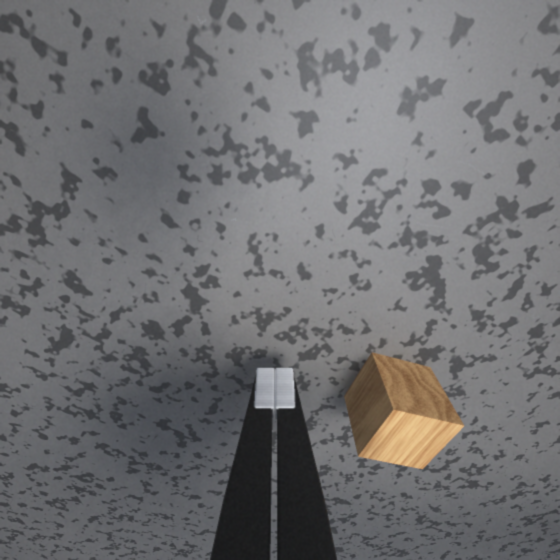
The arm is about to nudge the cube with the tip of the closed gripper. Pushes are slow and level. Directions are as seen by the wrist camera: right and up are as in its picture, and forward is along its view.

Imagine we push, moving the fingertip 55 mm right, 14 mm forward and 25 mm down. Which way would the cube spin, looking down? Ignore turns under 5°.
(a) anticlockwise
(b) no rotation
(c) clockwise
a
